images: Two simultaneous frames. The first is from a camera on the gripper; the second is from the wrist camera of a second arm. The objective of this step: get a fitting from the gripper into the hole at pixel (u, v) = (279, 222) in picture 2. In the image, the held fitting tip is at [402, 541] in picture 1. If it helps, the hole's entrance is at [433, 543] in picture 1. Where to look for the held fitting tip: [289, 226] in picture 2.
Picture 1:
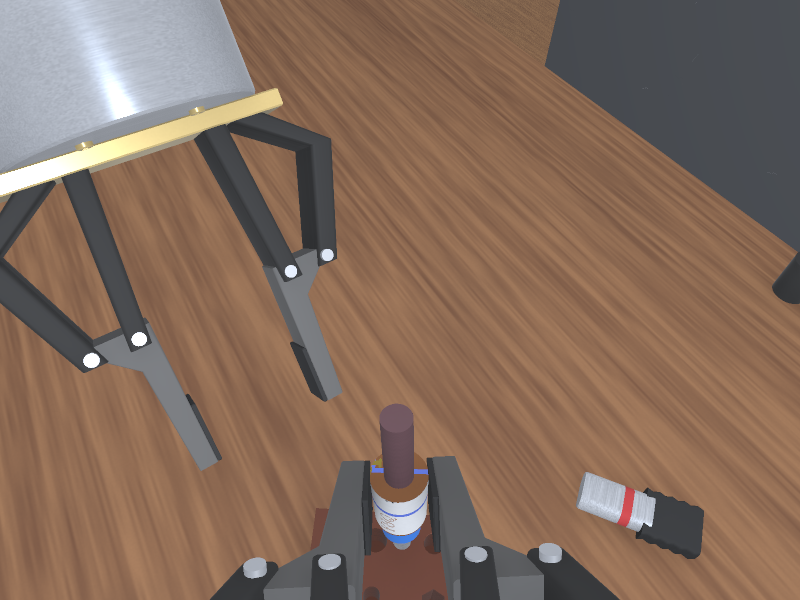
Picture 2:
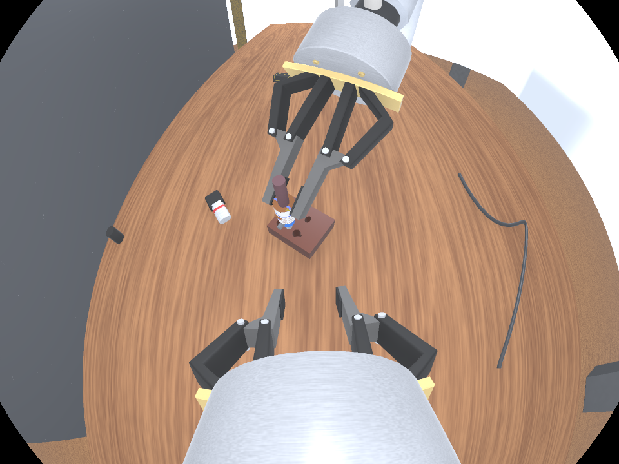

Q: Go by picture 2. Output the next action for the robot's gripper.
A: Tilt the fitting's tail end 6° away from the camera, pivoting on its bottom. Shift the fitting 8 mm left and 8 mm away from the camera. Then slide it straight in.
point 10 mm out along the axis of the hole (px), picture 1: [436, 533]
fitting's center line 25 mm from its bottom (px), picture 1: [400, 506]
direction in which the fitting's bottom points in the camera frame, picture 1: [0.02, 0.70, 0.71]
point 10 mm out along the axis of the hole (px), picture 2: [278, 217]
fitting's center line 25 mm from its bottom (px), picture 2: [286, 214]
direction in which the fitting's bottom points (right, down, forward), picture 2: [0.01, 0.38, 0.93]
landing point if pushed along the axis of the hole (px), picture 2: [289, 228]
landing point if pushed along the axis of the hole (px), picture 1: [401, 543]
